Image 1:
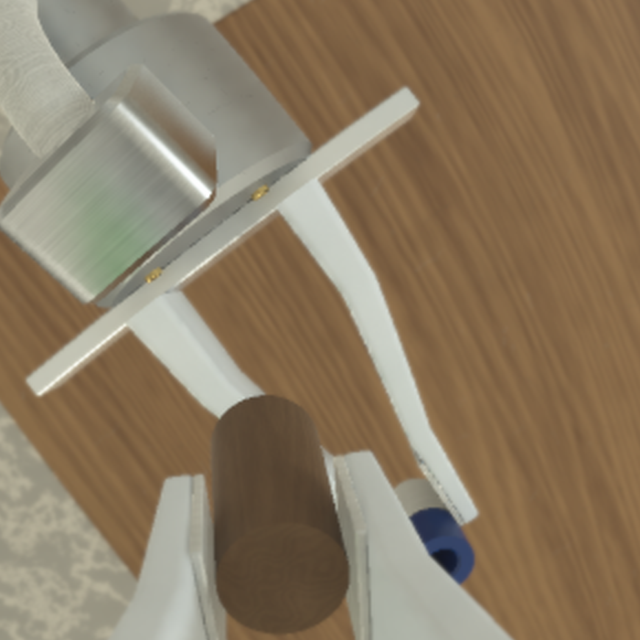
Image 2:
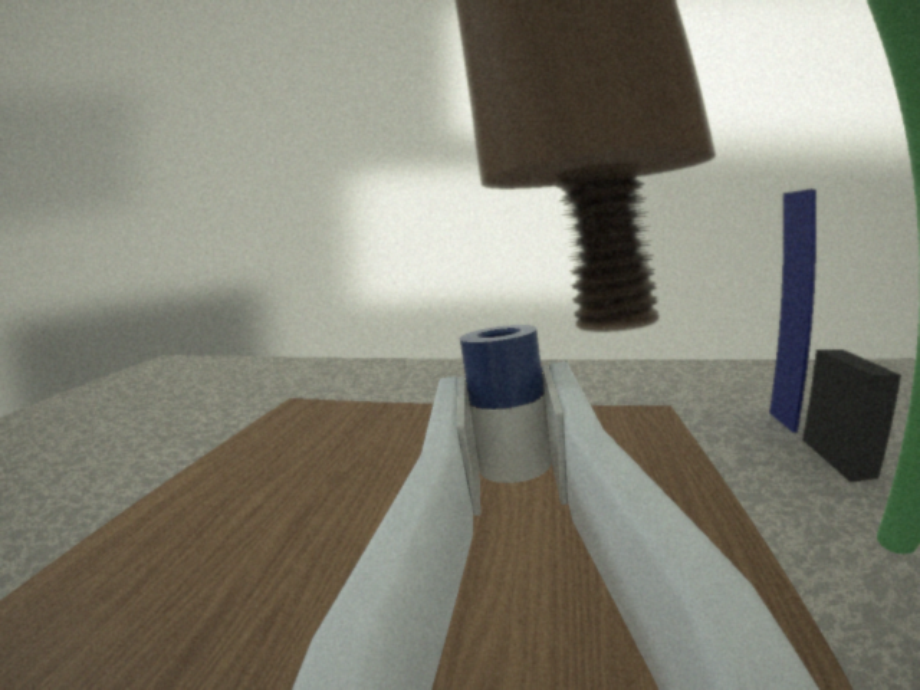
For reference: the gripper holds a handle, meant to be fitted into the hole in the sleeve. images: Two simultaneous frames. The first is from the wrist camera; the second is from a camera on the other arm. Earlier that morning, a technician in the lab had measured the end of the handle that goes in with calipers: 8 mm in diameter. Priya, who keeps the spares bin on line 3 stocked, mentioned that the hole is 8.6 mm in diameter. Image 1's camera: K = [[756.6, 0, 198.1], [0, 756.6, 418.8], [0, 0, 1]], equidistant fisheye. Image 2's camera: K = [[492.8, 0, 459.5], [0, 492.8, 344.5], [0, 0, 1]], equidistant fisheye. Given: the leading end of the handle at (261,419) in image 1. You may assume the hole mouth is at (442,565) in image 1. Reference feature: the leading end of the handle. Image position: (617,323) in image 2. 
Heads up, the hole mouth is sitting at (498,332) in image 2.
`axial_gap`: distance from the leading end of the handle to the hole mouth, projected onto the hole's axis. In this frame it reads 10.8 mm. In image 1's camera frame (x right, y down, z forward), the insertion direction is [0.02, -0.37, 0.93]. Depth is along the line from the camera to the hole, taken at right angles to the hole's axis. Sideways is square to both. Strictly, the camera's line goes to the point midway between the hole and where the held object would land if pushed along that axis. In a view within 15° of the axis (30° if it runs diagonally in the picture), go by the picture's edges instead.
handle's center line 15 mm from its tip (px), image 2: (596,157)
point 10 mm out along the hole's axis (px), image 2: (491,288)
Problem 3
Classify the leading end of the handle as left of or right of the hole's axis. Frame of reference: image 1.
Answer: left
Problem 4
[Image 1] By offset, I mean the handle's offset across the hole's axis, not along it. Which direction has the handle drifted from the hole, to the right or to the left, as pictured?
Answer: It has drifted to the left.
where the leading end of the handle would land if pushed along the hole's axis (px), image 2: (625,433)
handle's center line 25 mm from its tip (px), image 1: (268,471)
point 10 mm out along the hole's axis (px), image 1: (452,587)
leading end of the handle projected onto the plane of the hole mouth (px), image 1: (258,401)
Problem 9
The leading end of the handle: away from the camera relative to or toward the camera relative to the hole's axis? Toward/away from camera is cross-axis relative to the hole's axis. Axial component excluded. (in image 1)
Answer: toward
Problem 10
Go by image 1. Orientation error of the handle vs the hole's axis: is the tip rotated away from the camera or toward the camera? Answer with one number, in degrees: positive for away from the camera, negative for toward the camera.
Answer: 0.0
